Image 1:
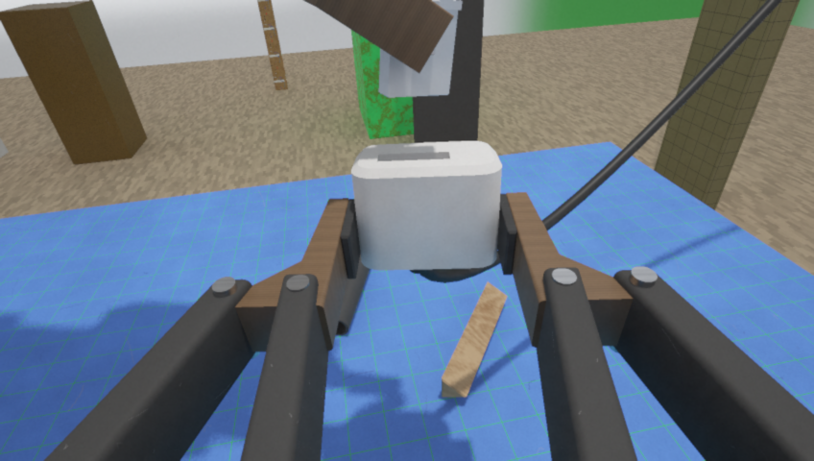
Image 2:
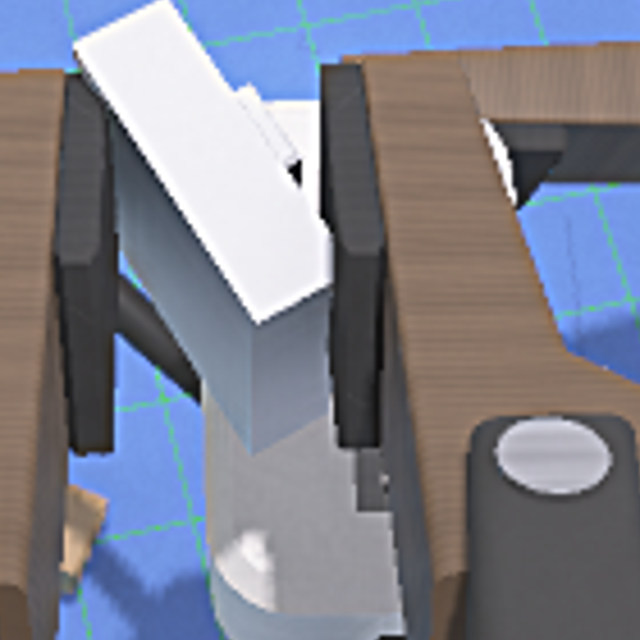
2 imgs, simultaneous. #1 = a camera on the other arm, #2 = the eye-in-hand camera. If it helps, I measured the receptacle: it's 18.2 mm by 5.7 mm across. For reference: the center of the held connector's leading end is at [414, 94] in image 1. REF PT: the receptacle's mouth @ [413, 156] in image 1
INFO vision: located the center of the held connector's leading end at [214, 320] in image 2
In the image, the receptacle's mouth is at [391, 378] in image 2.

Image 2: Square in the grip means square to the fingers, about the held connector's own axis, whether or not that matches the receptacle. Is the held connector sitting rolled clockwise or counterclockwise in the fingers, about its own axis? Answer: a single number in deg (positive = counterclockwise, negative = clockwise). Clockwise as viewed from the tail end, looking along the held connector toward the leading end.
29
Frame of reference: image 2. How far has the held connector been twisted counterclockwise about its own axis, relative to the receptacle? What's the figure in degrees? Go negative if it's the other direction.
29
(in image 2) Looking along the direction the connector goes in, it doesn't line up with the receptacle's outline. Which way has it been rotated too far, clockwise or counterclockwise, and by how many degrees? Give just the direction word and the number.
counterclockwise 29
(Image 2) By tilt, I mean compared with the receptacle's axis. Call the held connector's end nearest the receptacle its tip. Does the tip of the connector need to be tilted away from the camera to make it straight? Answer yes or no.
yes
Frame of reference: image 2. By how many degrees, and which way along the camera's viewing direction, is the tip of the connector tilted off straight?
7° toward the camera
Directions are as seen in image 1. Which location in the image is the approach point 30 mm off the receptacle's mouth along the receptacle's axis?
[408, 26]
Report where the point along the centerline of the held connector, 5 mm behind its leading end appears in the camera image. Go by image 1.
[415, 74]
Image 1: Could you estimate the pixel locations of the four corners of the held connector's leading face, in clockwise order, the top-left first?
[378, 93], [438, 90], [448, 95], [387, 97]
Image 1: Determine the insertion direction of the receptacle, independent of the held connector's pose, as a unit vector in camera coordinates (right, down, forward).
[0.05, 0.88, 0.47]
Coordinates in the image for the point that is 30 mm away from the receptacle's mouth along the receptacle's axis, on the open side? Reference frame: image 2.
[427, 233]
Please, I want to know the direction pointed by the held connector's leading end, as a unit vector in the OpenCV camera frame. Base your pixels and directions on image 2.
[0.06, 0.46, 0.89]
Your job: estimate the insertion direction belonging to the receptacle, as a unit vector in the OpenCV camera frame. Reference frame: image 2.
[0.06, 0.35, 0.93]
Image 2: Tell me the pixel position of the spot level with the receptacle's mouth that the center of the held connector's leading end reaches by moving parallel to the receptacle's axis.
[216, 376]
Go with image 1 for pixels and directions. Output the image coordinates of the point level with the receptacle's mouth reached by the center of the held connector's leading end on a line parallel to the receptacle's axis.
[416, 142]
